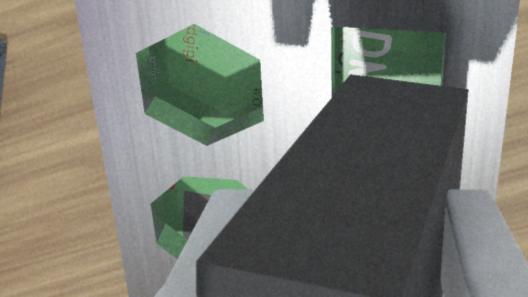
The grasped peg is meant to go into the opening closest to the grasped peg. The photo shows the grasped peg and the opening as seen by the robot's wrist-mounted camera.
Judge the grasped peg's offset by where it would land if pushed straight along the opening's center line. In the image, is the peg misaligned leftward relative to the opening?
No
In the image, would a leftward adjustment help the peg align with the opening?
Yes
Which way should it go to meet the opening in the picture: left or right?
Left
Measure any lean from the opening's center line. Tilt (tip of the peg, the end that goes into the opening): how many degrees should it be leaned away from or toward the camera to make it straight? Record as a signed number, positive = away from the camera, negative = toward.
-11.9°
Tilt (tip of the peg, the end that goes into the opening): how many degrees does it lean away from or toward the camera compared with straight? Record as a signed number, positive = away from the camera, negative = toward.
11.9°
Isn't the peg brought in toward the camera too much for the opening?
No
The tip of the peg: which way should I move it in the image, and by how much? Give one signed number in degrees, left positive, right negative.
9.9°
